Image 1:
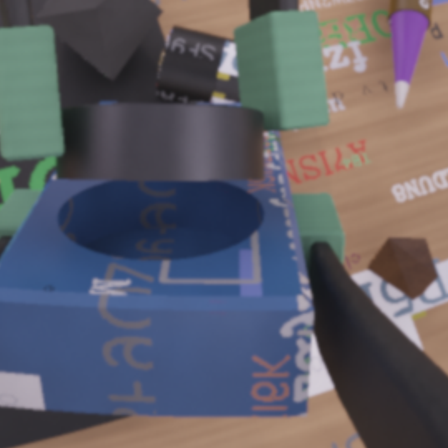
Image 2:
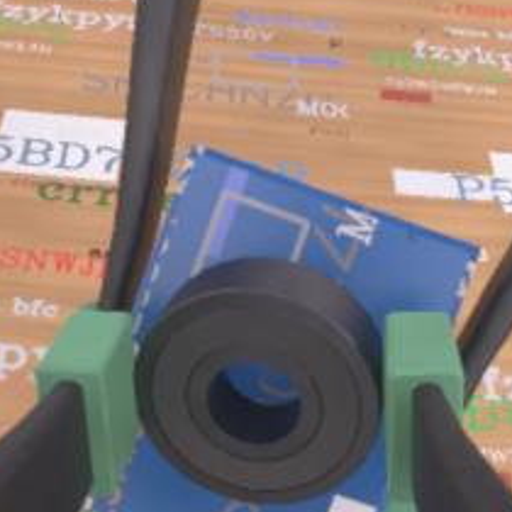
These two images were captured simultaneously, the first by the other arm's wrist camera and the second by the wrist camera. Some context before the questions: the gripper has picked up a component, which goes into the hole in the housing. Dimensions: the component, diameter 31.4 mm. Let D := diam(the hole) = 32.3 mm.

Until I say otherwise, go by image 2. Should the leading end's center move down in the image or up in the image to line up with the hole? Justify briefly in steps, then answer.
Leading end at (268,365), hole at (268,375)
Gap along the axis ≈ 6.2 mm
Pushed straight in, it lands at (271,360)
Its miss has a component of 15.1 px up in the image
Scale that way ≈ 7.13 px/mm
Offset = 15.1 / 7.13 = 2.1 mm
Answer: down

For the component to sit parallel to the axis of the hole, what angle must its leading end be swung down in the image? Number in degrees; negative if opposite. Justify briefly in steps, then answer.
Leading end at (268,365)
10 mm back along its center line: (253,403)
If it were straight, that would be at (262,376)
The difference has a component of 28.0 px down in the image
At about 7.94 px/mm, that's 28.0 / 7.94 = 3.5 mm
Its back end leans asin(3.5 / 10) = 20° that way, so its leading end points up in the image
Answer: 20

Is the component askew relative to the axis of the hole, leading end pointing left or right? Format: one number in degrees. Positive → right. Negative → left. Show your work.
Leading end at (268,365)
10 mm back along its center line: (253,403)
If it were straight, that would be at (262,376)
The difference has a component of 9.4 px left
At about 8.12 px/mm, that's 9.4 / 8.12 = 1.2 mm
Its back end leans asin(1.2 / 10) = 7° that way, so its leading end points right
Answer: 7

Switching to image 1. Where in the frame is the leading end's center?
(160,180)

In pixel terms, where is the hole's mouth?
(160,212)

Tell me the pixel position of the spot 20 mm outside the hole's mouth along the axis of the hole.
(156,88)

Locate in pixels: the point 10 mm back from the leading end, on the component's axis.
(160,114)

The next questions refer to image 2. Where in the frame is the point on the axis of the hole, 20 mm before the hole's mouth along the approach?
(256,398)

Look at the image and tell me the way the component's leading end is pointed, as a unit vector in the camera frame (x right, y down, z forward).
[0.10, -0.22, 0.97]

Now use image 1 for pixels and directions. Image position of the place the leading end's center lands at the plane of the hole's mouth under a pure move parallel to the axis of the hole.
(161,217)

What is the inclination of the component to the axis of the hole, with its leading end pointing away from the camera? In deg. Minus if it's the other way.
-22
